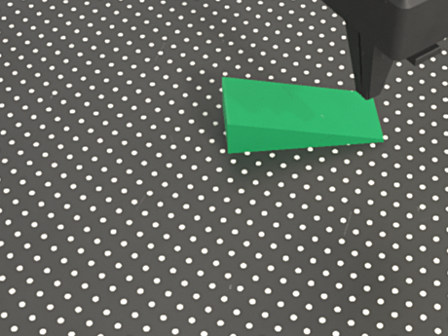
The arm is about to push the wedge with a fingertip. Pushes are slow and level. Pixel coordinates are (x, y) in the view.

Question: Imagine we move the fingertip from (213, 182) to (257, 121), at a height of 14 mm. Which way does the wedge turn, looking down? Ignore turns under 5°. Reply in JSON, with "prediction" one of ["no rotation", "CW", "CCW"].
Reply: {"prediction": "CW"}
